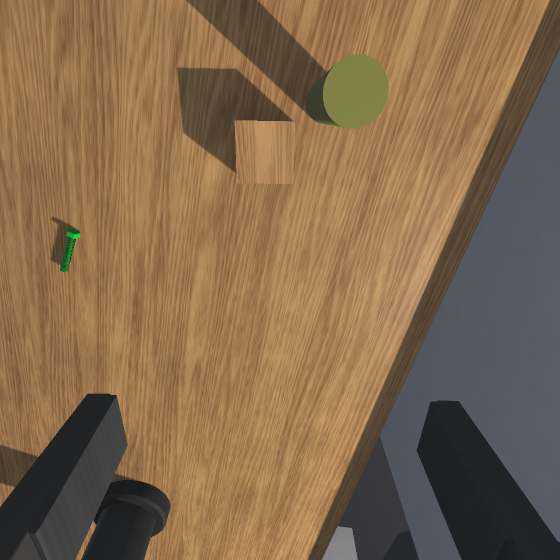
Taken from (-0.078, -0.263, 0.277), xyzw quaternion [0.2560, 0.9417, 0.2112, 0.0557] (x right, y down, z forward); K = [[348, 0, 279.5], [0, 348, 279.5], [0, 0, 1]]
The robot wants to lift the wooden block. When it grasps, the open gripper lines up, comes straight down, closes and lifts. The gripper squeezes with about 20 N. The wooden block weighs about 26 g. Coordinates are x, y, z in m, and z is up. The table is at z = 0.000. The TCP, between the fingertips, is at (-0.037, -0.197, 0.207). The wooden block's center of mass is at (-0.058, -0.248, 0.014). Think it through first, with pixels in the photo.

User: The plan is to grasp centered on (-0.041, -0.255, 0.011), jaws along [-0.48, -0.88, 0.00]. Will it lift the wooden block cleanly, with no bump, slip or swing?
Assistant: Open fingertips: (235, 90) and (244, 211)
Their height above the table: 0.011 m
Way in: clear.
The fingers overlap it by 0.017 m from their tips.
Width at the pads: 0.039 m
Once gripped, the pads press on it head-on.
Weight: about 26 g
Center of mass: (265, 151), 0.017 m horizontally from the middle of where it's gripped
The pads can hold that.
Answer: Yes
